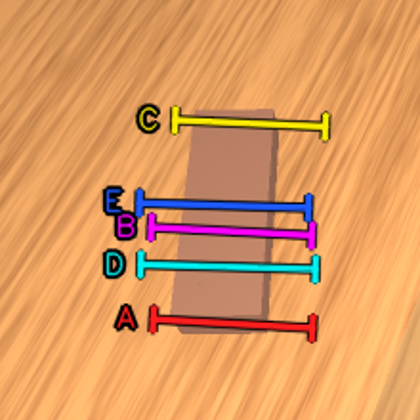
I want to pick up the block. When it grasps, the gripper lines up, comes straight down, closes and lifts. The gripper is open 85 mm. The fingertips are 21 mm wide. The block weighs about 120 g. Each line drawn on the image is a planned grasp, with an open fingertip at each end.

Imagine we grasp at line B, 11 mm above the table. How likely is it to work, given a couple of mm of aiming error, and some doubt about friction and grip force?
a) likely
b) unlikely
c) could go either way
a
